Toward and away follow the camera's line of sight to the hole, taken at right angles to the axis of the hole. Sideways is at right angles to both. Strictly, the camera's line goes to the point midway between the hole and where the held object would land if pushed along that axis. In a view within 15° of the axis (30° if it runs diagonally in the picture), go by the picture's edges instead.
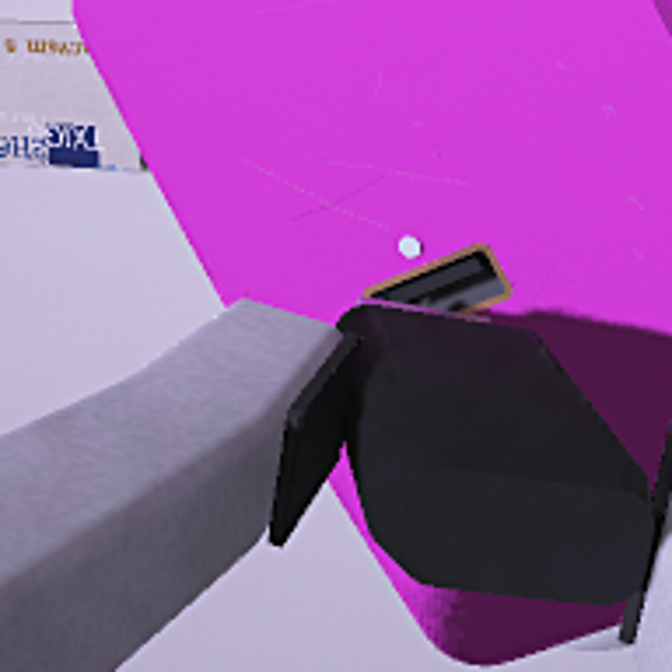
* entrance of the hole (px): (437,293)
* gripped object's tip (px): (420,330)
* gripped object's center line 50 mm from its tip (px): (521,528)
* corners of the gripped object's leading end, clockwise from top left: (357,294), (491,317), (482,365), (348,344)
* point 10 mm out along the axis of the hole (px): (415,339)
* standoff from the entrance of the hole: 8.1 mm
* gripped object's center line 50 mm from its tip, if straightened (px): (268,654)
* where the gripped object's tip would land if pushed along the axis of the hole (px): (437,294)
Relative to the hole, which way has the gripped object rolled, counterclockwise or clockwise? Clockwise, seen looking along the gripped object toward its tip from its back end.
clockwise
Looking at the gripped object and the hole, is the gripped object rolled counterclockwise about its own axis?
no
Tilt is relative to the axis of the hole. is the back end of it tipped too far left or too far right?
right
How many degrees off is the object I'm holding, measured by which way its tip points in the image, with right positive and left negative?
-12.2°
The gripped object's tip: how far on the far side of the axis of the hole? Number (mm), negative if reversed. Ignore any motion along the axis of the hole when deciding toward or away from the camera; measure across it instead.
0.1
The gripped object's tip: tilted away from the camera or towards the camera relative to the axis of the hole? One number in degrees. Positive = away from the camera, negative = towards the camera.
17.8
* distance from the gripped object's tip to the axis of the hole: 0.1 mm
